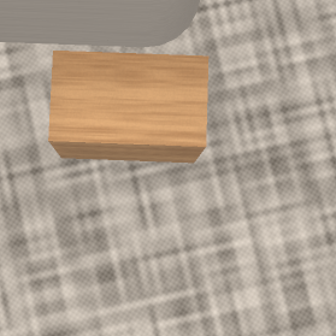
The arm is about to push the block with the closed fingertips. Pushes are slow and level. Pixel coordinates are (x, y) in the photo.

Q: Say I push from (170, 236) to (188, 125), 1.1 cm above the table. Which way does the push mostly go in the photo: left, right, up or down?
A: up

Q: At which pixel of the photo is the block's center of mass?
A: (129, 111)

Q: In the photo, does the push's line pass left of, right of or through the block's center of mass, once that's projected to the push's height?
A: Right of it

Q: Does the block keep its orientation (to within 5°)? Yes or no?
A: No
